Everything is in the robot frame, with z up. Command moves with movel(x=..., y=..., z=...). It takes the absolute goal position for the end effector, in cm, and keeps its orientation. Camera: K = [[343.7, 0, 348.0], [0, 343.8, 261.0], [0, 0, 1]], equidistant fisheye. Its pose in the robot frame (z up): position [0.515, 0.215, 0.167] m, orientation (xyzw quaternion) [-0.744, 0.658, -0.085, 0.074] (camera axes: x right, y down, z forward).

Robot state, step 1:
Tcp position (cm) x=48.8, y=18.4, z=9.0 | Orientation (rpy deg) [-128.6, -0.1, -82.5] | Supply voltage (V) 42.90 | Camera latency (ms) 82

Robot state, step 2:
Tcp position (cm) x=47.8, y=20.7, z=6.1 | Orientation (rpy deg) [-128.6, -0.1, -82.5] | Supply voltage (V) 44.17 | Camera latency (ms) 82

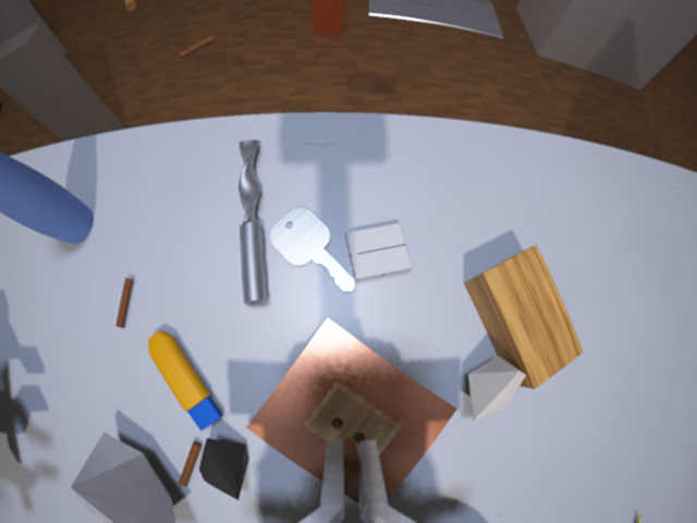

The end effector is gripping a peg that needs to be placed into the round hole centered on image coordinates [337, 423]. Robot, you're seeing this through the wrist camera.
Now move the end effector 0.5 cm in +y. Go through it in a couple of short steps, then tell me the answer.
Now at x=47.8, y=20.7, z=6.1
Move by x=0.0, y=0.5, z=0.0
x: 47.8 + 0.0 = 47.8
y: 20.7 + 0.5 = 21.2
z: 6.1 + 0.0 = 6.1
=> movel(x=47.8, y=21.2, z=6.1)
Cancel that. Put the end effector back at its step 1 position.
movel(x=48.8, y=18.4, z=9.0)
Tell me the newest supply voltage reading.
44.17 V
